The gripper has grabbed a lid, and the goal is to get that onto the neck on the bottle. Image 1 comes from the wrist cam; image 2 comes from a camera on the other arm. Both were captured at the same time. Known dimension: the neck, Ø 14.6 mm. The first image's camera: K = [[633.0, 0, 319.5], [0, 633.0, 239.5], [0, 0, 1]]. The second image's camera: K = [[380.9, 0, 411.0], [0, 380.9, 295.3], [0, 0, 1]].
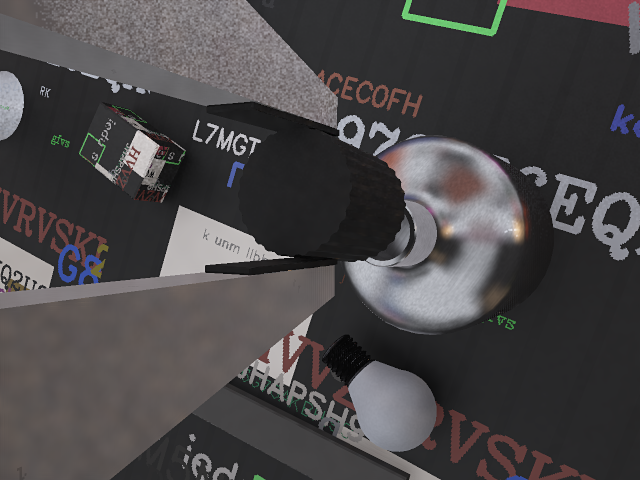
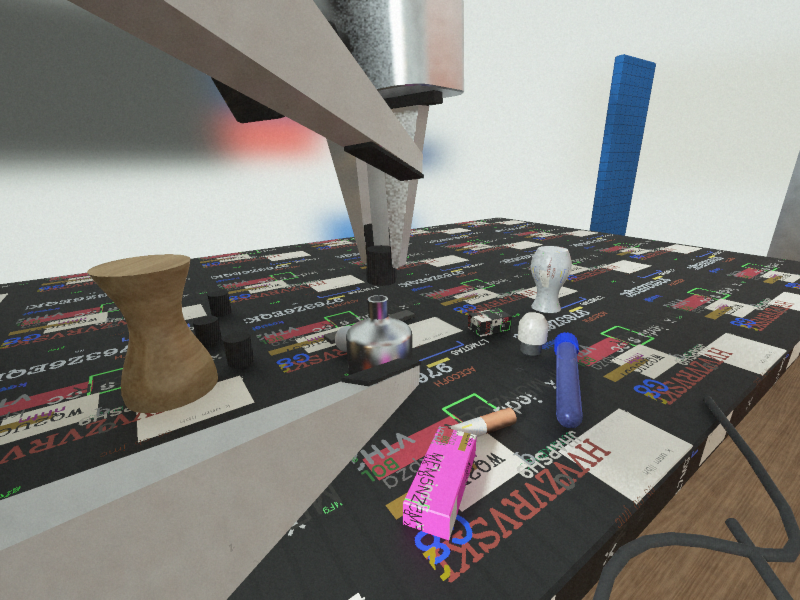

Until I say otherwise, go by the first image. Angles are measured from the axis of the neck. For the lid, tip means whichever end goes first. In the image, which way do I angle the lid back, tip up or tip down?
Tip up

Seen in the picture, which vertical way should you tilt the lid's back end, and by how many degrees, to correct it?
Down, 3.0°
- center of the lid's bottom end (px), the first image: [354, 207]
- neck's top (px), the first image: [382, 231]
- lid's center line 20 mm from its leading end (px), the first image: [301, 193]
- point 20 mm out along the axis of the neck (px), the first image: [339, 229]
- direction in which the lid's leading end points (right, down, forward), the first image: [0.47, 0.07, 0.88]
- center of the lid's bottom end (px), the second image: [381, 280]
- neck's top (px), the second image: [377, 298]
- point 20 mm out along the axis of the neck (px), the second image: [376, 271]
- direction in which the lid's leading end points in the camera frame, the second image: [-0.03, 0.93, 0.37]
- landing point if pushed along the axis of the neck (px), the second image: [382, 299]
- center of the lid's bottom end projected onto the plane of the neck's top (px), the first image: [383, 211]
